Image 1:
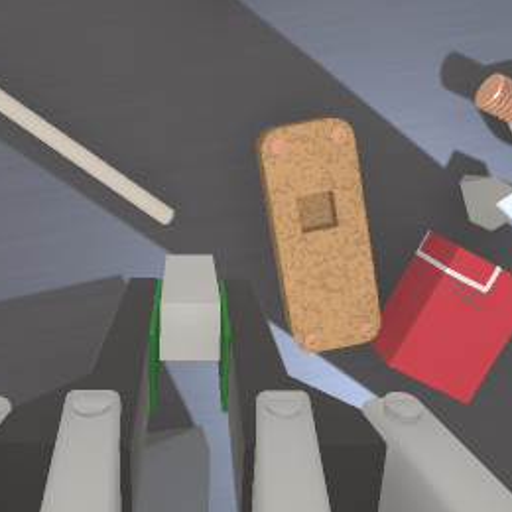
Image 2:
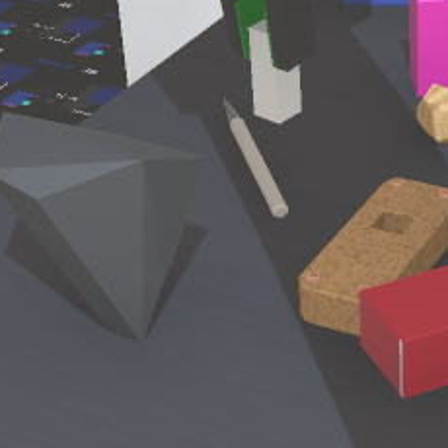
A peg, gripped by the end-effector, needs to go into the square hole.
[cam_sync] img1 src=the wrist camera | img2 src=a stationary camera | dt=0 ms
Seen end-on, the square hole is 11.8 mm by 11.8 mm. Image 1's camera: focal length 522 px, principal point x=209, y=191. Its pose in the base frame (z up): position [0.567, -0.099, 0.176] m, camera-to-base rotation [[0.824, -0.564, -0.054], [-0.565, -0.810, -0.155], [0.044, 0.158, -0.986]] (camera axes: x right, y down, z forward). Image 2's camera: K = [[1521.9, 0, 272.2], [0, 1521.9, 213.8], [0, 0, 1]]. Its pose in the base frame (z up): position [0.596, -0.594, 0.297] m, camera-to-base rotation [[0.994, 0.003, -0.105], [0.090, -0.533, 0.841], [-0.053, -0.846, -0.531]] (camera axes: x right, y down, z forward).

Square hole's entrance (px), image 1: x=318, y=212
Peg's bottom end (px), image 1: x=189, y=276
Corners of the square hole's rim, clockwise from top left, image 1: x=296, y=198, x=333, y=191, x=338, y=226, x=302, y=233
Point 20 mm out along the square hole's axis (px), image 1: x=335, y=226
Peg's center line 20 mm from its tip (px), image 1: x=189, y=306
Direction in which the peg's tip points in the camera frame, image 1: [-0.04, -0.16, 0.99]
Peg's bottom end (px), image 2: x=277, y=112
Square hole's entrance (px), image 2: x=392, y=221
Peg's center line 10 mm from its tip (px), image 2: x=276, y=86
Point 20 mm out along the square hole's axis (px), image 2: x=391, y=171
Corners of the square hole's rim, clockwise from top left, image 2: x=384, y=209, x=415, y=217, x=400, y=234, x=369, y=226
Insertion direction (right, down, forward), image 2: [0.05, 0.85, 0.53]
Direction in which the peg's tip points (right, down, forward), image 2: [0.05, 0.85, 0.53]
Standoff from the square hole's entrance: 3.4 cm
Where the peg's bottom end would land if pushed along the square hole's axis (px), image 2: x=282, y=197
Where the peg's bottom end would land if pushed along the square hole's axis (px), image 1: x=188, y=242
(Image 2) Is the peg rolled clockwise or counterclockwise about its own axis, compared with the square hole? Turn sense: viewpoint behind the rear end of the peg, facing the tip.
Clockwise
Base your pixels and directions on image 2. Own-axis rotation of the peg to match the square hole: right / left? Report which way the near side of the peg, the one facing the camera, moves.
Right
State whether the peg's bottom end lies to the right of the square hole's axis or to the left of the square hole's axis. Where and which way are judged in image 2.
Left
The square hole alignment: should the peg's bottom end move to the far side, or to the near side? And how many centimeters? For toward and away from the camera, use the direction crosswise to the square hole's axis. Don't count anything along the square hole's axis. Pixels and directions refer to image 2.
Near side, 1.9 cm
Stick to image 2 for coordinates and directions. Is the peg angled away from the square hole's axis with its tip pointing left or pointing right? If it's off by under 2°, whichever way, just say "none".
none
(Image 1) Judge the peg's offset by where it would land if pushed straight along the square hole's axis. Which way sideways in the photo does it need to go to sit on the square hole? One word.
right
